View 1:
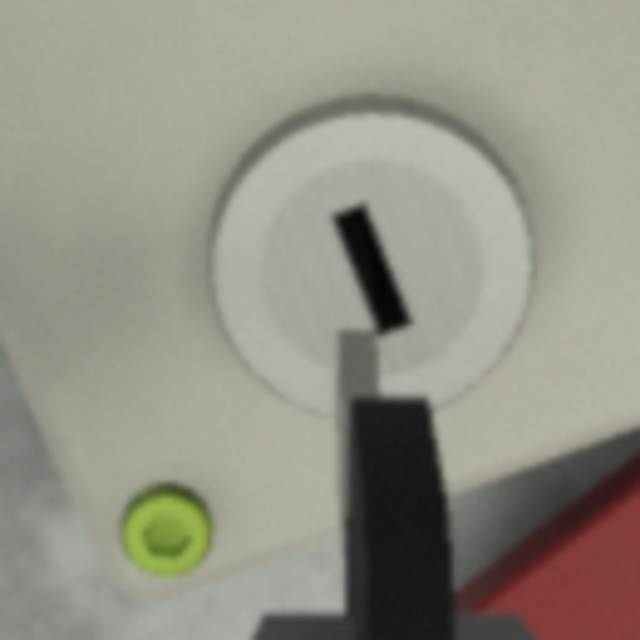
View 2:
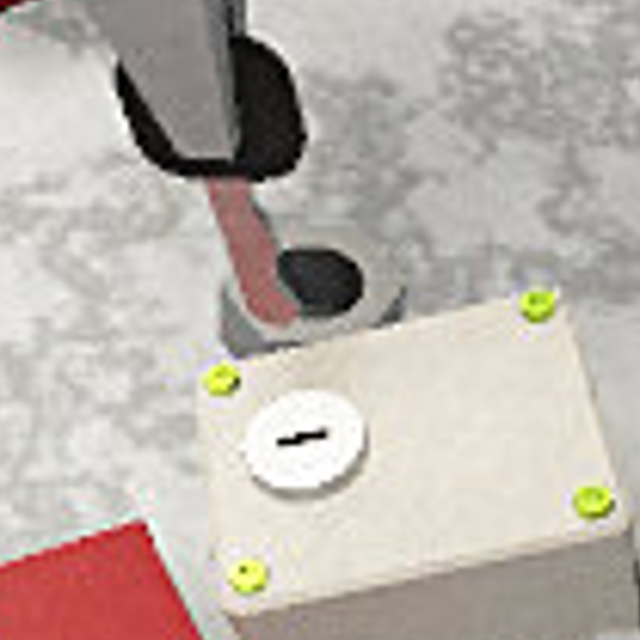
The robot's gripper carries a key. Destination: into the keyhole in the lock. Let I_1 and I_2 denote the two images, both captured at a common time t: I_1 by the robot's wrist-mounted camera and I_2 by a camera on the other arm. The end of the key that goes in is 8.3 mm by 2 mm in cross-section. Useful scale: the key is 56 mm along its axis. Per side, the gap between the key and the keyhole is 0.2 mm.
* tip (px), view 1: [354, 384]
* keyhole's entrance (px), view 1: [372, 270]
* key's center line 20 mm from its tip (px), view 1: [368, 516]
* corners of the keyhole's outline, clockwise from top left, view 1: [330, 215], [365, 201], [413, 324], [379, 337]
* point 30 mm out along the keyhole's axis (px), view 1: [392, 421]
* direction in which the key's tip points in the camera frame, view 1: [0.00, -0.34, 0.94]
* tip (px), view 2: [279, 321]
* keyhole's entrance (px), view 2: [303, 438]
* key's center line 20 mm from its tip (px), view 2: [250, 232]
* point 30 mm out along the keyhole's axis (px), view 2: [265, 321]
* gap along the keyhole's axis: 28 mm
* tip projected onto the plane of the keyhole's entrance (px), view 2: [314, 429]
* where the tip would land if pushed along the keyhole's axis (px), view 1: [341, 248]
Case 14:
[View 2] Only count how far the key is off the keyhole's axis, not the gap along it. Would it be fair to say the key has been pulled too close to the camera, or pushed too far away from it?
pushed
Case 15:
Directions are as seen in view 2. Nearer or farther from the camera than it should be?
farther
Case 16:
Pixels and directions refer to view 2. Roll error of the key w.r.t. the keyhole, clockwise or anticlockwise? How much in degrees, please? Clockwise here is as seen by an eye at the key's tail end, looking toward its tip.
22 deg clockwise
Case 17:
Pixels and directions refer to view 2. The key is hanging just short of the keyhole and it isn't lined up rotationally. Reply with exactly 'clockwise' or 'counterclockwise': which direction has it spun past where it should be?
clockwise
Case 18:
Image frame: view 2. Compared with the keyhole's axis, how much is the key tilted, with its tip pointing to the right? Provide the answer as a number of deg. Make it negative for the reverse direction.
0
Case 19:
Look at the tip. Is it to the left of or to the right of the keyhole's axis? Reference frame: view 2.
right
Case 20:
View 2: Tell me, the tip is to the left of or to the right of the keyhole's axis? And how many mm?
2 mm right
